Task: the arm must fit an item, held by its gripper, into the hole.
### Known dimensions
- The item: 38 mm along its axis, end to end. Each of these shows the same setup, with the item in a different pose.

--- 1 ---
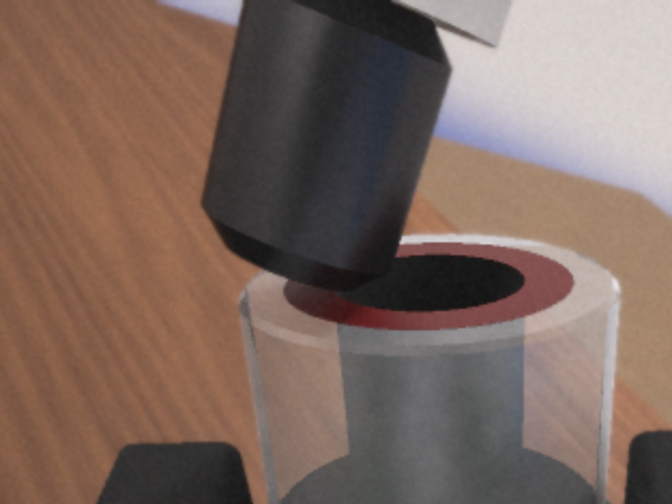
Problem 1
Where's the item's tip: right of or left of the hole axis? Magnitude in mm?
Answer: Left, 8 mm
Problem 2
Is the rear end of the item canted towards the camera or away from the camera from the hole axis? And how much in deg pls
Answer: Away, 4°
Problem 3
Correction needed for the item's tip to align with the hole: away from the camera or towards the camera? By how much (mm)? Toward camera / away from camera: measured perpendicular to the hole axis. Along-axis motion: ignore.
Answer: Away, 1 mm

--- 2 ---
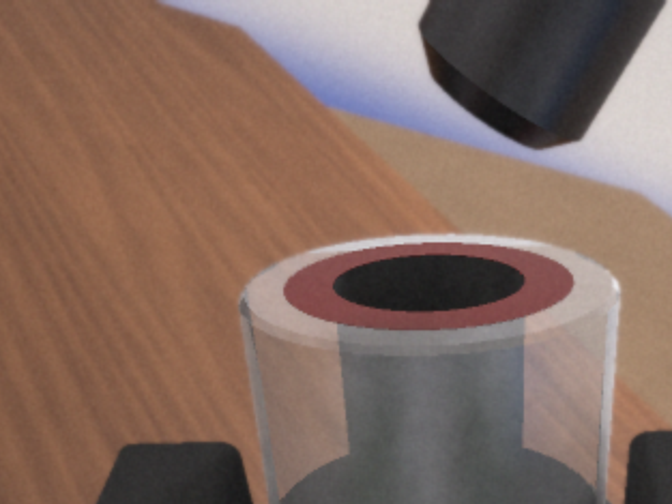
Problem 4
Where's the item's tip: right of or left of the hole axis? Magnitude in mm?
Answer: Right, 4 mm
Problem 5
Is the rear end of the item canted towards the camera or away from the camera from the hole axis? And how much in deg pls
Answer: Towards, 5°
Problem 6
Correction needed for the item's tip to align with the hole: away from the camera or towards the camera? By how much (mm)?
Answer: Towards, 4 mm

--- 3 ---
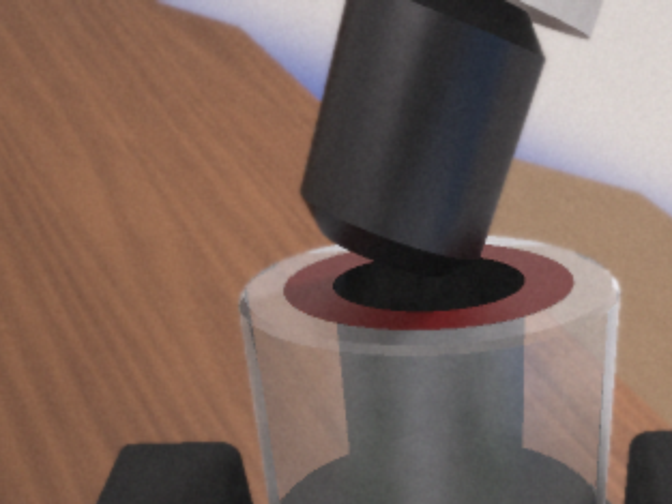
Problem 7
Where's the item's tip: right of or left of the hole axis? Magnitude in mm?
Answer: Left, 3 mm
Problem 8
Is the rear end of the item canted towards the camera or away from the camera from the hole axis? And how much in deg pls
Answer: Away, 5°
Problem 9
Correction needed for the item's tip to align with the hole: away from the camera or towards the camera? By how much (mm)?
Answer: Towards, 1 mm

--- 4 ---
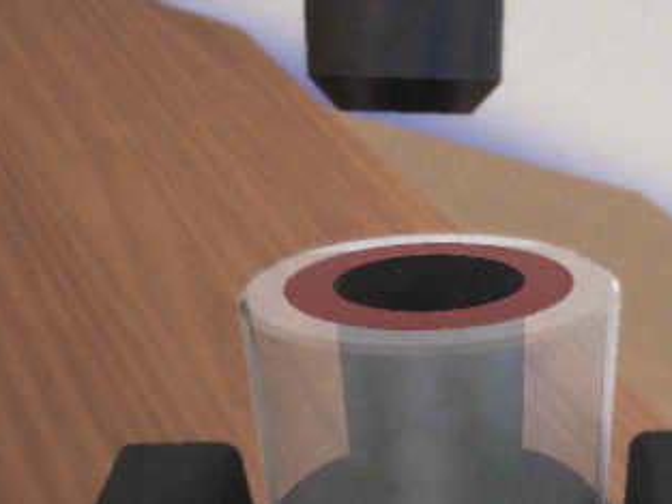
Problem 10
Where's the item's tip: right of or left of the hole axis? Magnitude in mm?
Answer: Left, 1 mm
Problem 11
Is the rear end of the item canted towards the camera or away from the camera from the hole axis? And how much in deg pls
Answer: Away, 7°
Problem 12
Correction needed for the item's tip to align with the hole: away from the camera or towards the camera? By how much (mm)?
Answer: Towards, 4 mm

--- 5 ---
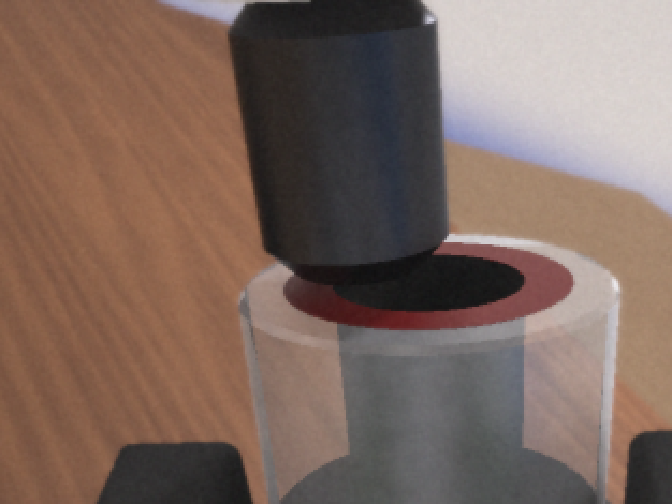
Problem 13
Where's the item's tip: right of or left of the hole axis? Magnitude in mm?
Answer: Left, 4 mm
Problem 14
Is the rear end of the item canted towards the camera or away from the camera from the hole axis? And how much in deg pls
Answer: Towards, 1°
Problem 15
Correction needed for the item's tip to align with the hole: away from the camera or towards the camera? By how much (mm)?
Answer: Towards, 1 mm
